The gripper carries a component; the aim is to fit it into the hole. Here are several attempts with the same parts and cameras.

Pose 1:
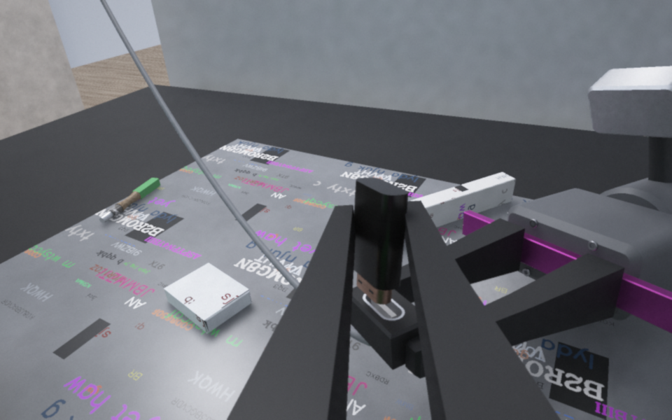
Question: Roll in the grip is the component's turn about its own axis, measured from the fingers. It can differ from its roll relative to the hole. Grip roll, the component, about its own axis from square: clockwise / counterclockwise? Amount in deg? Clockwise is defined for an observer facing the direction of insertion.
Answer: Counterclockwise, 30°

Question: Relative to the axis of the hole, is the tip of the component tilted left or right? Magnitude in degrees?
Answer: Left, 8°
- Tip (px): [373, 292]

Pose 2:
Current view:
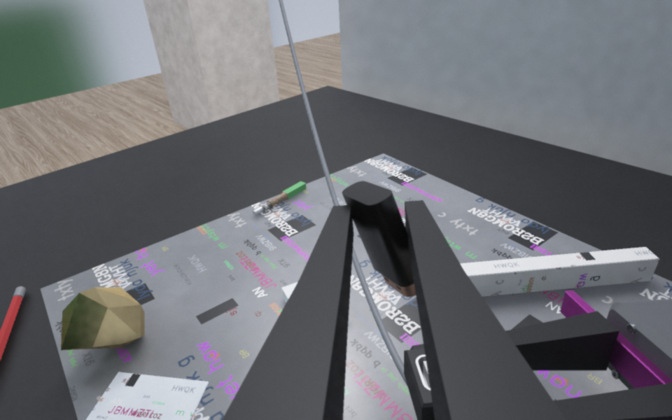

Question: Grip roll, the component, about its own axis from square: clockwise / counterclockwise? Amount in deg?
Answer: Counterclockwise, 32°

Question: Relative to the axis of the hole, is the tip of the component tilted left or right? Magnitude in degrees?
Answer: Right, 17°
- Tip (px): [402, 285]

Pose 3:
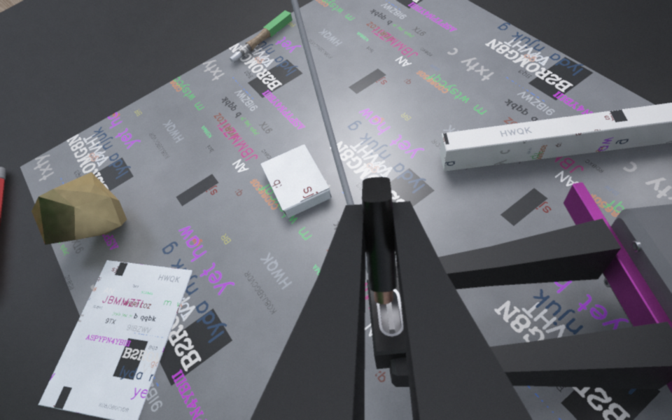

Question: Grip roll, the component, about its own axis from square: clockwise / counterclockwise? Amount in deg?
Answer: 0°
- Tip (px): [383, 289]

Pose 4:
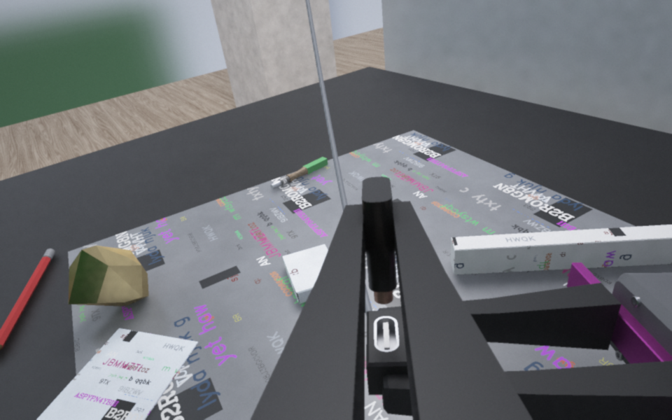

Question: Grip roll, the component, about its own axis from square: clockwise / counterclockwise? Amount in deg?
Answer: 0°

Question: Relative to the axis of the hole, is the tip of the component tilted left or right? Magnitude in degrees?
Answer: 0°
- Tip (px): [383, 289]

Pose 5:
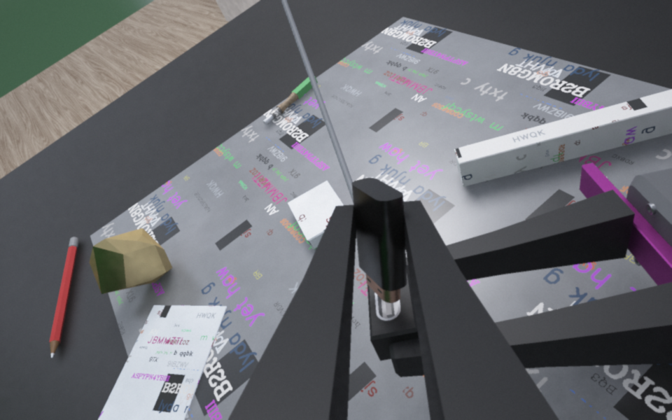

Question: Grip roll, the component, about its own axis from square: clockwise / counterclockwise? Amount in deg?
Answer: Counterclockwise, 28°

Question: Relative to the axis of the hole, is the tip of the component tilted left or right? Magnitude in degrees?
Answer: Left, 15°
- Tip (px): [383, 289]

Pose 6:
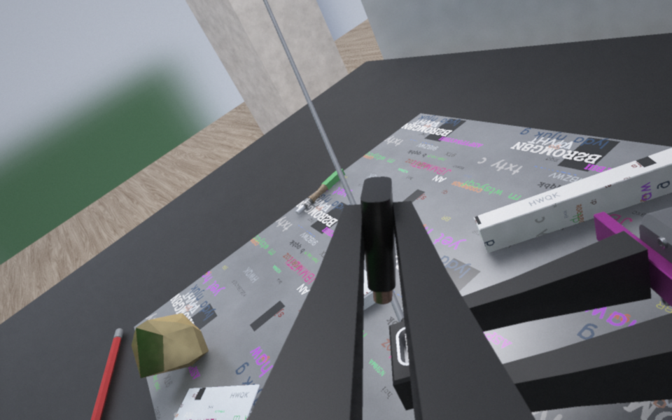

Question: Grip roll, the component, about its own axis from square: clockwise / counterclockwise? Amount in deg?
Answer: Clockwise, 4°

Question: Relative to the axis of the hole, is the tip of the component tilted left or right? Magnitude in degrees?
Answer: Left, 18°
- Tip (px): [383, 289]

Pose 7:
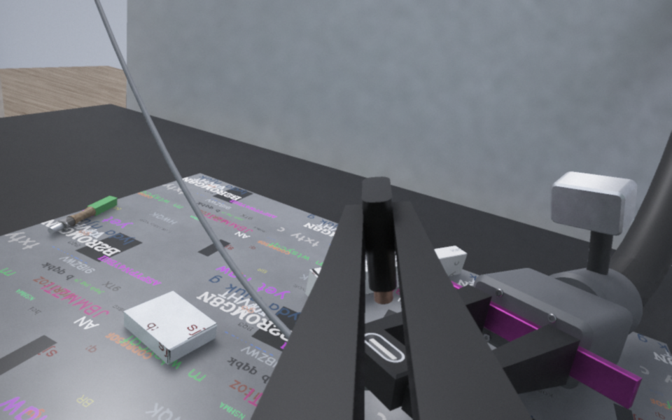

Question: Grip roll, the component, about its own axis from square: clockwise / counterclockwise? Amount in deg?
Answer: 0°

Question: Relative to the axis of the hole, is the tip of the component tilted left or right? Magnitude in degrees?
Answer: Right, 10°
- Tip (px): [383, 289]

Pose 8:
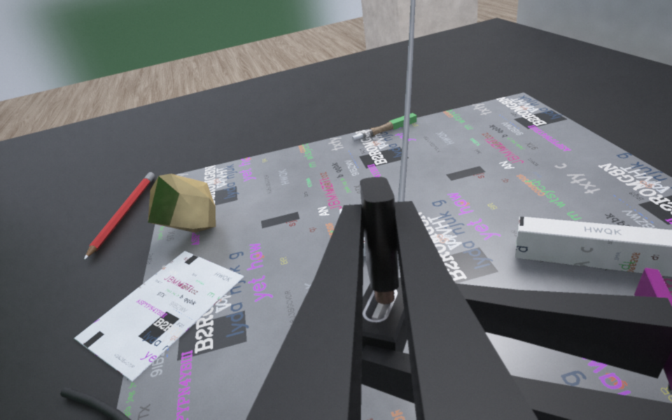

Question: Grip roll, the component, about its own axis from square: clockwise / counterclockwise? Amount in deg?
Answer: Counterclockwise, 6°

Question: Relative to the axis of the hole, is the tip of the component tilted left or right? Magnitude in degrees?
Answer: Right, 1°
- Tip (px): [383, 289]
